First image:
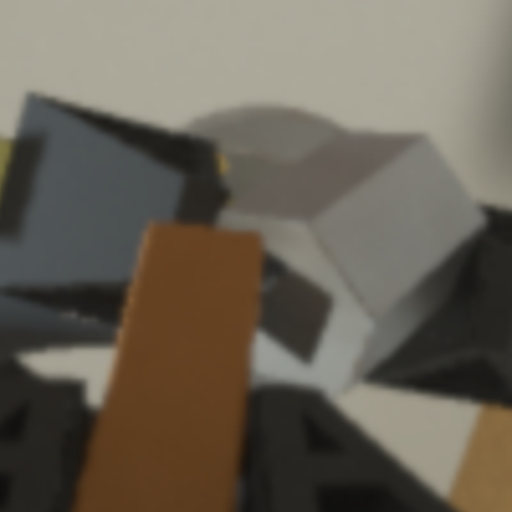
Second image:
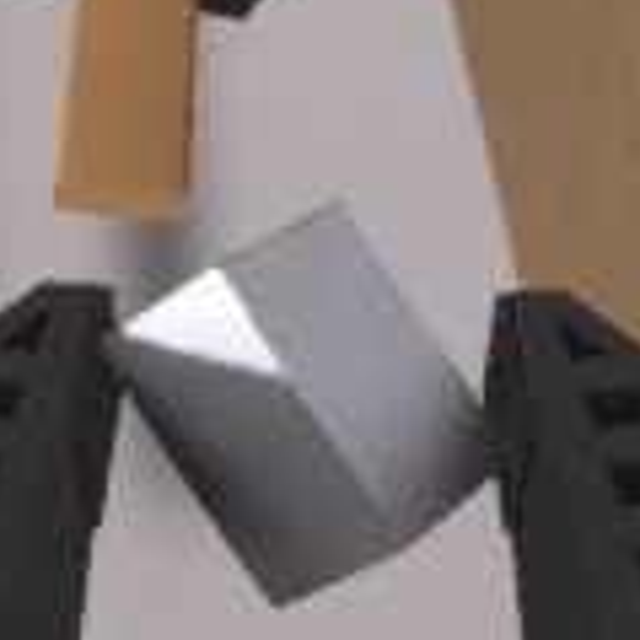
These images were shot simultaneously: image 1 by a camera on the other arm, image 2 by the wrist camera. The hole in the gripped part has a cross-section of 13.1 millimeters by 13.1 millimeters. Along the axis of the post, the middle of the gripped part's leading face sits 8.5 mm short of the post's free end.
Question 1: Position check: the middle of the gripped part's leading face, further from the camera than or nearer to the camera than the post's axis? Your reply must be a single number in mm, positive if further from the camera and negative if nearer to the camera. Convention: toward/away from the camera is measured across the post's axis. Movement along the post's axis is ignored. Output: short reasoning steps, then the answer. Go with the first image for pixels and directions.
The first image: leading end at (281, 304), post at (203, 272)
The second image: leading end at (220, 276), post at (118, 202)
Let g be the gap along the axis, d the offset away from the first image's camera, and s the offset to the right in the first image
s ≈ 9.4 mm
In the first image it looks -2.3 mm out along the axis: 0.62 g - 0.79 d + 0.05 s = -2.3
In the second image it looks 6.0 mm out along the axis: 0.97 g - 0.23 d = 6.0
Solving: g = 8.6 mm, d = 10.3 mm
Answer: +10.3

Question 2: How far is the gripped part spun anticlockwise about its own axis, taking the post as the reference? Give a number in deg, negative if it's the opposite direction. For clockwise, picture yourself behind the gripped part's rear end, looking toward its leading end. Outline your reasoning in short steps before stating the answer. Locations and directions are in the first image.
Across its leading end, its midline runs from (208, 251) to (359, 359)
Matched to the post, that would run from (206, 264) to (362, 346)
So it's rolled about 10° anticlockwise
Answer: +10

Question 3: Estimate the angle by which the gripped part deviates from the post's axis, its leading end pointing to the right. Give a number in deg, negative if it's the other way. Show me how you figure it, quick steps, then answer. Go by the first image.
Leading end at (281, 304)
20 mm back along its center line: (372, 233)
If it were straight, that would be at (288, 213)
The difference has a component of 83.7 px to the right
At about 7.41 px/mm, that's 83.7 / 7.41 = 11.3 mm
Its rear end leans asin(11.3 / 20) = 34° that way, so its leading end points to the left
Answer: -34

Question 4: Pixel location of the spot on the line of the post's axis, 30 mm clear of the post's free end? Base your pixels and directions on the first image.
(227, 136)

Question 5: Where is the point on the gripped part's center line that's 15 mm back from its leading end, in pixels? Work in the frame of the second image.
(313, 416)

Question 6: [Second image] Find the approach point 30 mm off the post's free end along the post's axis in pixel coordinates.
(102, 506)

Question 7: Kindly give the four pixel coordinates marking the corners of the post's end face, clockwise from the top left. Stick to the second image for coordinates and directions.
(53, 180), (189, 193), (177, 221), (54, 209)

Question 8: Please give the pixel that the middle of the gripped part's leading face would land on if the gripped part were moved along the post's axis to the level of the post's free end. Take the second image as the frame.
(223, 185)

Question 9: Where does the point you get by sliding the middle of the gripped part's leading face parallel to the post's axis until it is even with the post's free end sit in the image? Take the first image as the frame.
(277, 349)
